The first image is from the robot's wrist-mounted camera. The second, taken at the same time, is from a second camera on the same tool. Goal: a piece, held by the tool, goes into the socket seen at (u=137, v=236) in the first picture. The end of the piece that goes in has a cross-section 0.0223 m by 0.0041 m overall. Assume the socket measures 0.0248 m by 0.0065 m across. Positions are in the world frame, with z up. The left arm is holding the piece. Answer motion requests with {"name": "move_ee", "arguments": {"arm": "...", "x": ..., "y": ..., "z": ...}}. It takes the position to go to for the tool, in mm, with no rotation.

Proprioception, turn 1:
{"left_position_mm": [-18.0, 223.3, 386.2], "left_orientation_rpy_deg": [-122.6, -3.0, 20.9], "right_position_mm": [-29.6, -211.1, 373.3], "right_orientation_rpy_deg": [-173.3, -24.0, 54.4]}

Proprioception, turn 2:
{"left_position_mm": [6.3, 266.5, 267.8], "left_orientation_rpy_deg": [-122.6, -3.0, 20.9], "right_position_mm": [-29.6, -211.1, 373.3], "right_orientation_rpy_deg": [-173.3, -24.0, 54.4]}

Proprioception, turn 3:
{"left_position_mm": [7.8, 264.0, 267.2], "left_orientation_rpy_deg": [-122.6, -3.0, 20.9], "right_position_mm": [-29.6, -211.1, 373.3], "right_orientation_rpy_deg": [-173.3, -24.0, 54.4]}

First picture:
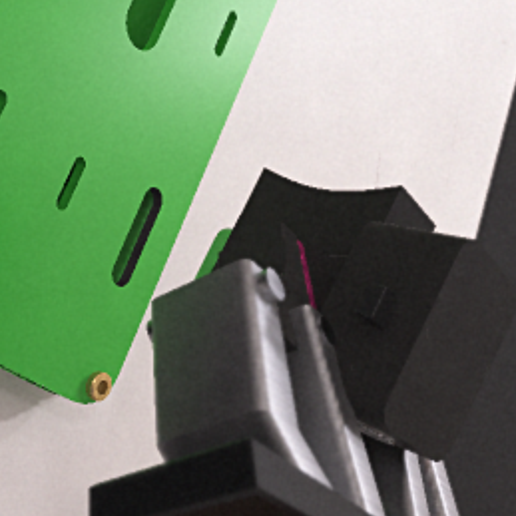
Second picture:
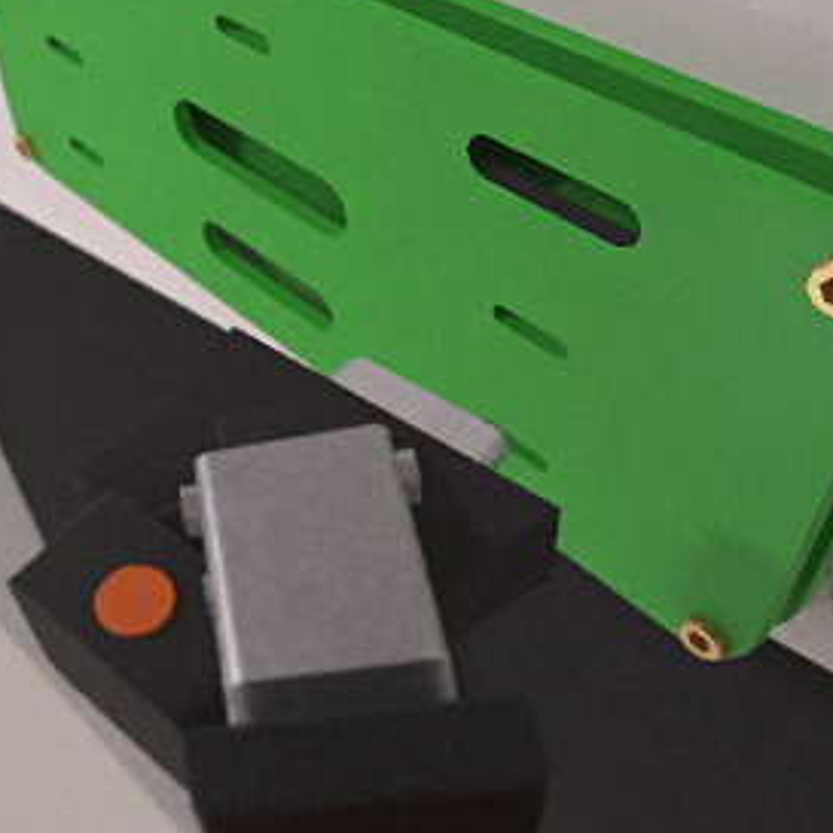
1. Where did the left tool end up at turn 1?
[-18.0, 223.3, 386.2]
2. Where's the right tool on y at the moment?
-211.1 mm
